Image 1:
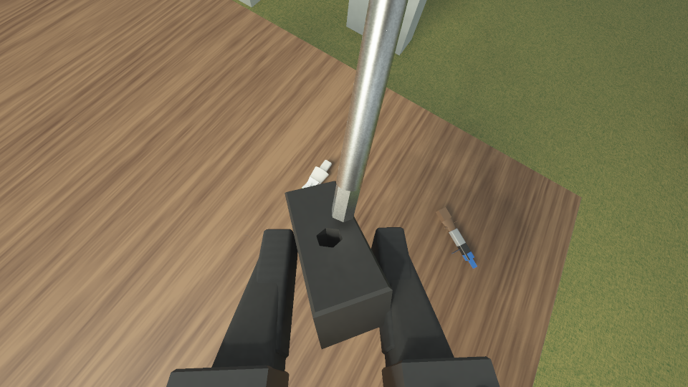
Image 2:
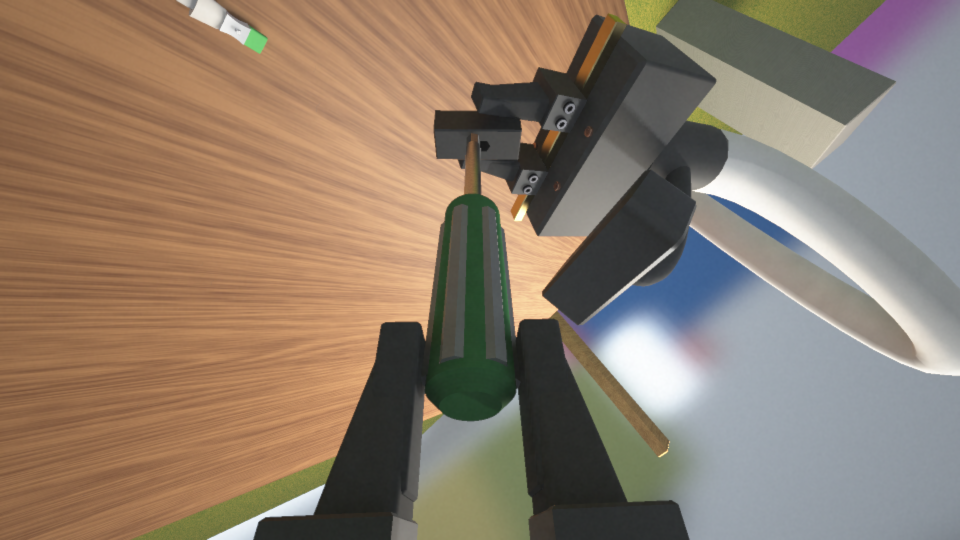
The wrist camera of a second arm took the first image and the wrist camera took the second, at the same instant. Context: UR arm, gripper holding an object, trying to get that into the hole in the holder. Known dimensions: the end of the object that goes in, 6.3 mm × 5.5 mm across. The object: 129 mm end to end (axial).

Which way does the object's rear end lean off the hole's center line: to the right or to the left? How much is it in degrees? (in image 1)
Right, 13°
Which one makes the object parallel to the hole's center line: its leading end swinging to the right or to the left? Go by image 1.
Right
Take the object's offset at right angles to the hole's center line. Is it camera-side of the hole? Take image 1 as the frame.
No.
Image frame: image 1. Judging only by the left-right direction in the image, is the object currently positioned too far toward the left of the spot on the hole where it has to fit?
No
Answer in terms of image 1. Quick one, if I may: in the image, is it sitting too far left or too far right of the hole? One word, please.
right
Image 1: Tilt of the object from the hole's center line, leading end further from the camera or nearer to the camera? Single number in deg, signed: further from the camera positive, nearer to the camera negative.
-3
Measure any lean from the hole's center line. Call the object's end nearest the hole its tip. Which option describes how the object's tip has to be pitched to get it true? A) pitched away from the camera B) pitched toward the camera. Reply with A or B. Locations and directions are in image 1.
A
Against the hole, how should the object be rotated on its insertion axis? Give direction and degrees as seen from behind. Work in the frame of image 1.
Anticlockwise 13°
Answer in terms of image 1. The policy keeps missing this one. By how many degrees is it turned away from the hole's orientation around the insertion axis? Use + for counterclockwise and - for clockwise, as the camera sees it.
-13°
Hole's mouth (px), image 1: (329, 237)
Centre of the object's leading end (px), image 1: (342, 215)
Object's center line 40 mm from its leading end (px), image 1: (379, 42)
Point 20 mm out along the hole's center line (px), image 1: (320, 170)
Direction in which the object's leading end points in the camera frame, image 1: [-0.17, 0.82, 0.55]
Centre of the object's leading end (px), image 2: (473, 139)
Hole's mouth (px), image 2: (483, 146)
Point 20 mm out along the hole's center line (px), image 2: (484, 174)
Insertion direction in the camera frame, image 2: [-0.02, -0.82, 0.57]
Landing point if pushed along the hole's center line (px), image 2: (473, 137)
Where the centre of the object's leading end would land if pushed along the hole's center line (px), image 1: (342, 219)
